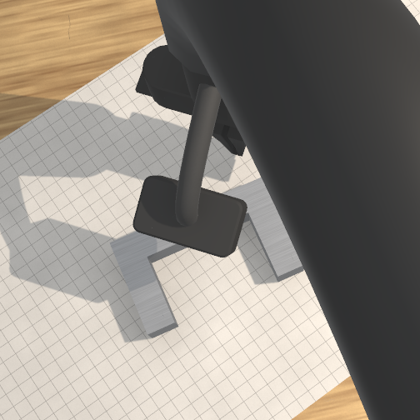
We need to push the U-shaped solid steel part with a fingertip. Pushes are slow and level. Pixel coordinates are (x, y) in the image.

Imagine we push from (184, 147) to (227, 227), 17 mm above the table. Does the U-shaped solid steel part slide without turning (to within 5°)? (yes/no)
no
